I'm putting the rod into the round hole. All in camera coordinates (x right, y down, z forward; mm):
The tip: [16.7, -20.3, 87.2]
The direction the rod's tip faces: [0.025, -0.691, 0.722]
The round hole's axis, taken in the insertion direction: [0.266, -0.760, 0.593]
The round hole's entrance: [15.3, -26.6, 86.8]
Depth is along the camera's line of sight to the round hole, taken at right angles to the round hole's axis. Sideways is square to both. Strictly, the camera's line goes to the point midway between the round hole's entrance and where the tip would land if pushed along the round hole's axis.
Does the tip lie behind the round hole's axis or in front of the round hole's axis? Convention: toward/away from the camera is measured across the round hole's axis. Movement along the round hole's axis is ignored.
behind
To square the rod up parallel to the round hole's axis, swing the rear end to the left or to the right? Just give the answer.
left
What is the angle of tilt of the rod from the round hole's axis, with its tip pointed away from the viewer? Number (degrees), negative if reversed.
+10
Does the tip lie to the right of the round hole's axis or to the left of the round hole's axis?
right
